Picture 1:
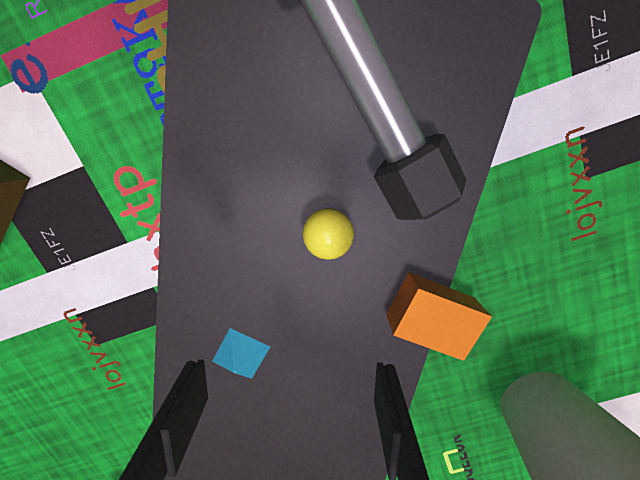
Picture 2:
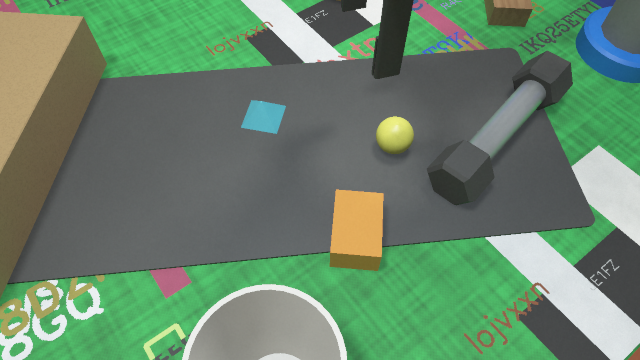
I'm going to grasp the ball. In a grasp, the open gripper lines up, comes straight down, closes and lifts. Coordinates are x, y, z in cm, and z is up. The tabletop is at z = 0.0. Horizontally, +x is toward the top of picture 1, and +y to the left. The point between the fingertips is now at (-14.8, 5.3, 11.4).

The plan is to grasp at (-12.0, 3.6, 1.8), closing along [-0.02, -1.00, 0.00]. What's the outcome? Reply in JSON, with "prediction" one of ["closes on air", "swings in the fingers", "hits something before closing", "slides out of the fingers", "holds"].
{"prediction": "holds"}

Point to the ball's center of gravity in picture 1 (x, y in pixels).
(328, 233)
